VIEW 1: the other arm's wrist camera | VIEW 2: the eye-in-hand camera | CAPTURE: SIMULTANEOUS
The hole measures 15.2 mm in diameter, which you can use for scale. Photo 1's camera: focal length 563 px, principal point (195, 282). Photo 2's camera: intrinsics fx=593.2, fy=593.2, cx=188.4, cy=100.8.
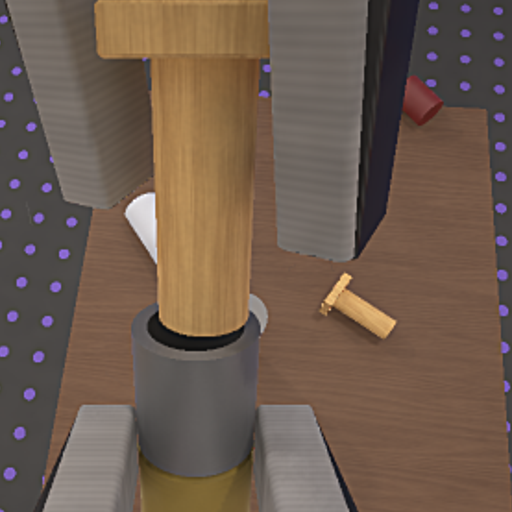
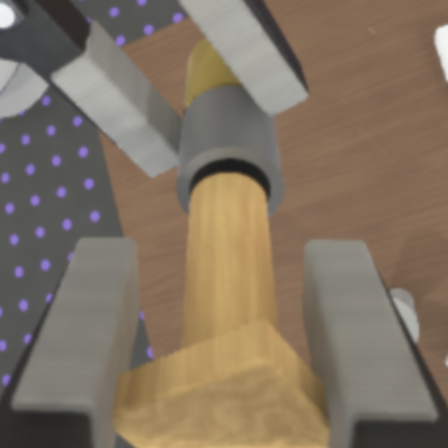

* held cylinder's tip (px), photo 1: (203, 313)
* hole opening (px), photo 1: (195, 324)
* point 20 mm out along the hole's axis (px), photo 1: (195, 200)
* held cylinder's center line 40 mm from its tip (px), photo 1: (205, 33)
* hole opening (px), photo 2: (229, 190)
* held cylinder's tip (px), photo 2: (228, 202)
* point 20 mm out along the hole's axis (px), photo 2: (231, 274)
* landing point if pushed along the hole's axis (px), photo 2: (228, 198)
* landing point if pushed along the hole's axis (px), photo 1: (203, 320)

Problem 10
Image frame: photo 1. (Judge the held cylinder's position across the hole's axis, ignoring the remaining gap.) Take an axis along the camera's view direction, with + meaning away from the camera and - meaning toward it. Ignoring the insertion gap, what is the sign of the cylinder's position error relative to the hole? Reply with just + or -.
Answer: +

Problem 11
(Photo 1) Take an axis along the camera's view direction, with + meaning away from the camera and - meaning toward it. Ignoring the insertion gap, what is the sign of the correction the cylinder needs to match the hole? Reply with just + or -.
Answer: -

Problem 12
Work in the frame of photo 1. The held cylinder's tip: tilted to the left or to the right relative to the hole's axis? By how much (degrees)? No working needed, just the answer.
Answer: 0 degrees

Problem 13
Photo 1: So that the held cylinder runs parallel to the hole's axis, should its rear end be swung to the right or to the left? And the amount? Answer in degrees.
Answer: 0 degrees

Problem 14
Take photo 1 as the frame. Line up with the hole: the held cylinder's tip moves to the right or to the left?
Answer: left

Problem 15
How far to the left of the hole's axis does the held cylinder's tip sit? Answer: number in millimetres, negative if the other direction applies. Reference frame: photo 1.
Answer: -1.2

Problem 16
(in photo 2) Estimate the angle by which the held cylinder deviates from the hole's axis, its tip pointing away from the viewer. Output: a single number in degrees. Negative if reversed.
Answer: 0
